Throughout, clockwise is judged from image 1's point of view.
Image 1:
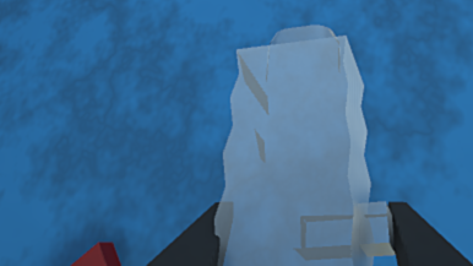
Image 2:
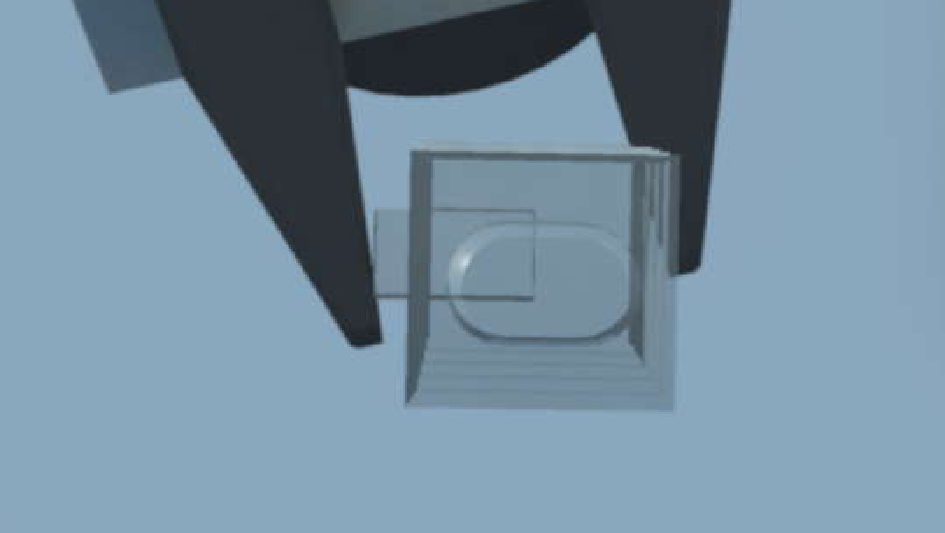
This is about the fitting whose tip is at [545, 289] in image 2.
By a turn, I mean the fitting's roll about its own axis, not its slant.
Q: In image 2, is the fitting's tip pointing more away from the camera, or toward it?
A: toward
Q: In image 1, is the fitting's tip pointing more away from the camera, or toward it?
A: away
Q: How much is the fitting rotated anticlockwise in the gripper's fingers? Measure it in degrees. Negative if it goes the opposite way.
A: 14
